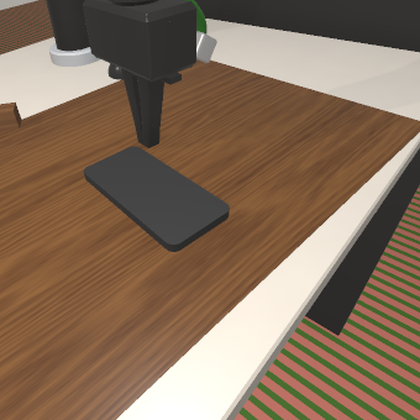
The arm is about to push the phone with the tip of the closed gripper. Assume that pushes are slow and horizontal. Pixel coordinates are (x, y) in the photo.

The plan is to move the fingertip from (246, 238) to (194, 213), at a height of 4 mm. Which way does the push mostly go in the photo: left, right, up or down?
left

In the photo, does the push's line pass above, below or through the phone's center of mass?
Through it

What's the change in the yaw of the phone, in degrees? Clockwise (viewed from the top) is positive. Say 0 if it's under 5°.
0
